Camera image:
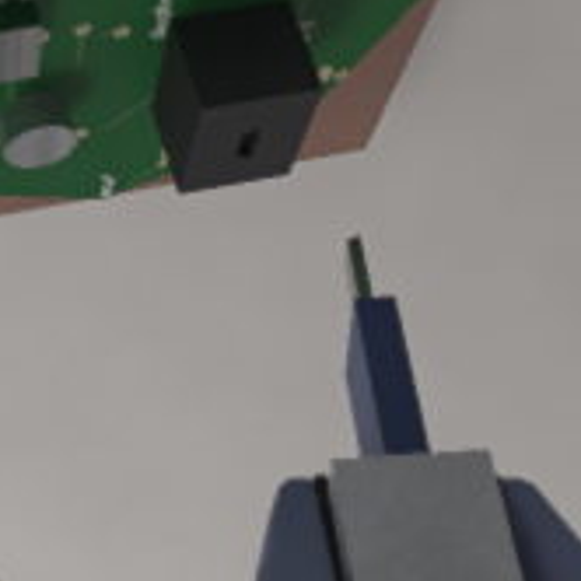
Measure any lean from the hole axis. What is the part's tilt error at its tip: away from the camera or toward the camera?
The tip is off by 16.4° away from the camera.
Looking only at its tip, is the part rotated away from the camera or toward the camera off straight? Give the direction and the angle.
Away from the camera, 16.4°
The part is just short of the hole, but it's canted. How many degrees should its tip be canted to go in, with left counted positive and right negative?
+7.0°
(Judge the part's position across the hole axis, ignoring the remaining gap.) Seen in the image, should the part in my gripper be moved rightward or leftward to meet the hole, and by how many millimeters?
Leftward, 5 mm
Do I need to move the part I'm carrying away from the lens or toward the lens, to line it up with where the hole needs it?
I need to move it away from the lens.
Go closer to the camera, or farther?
Farther.
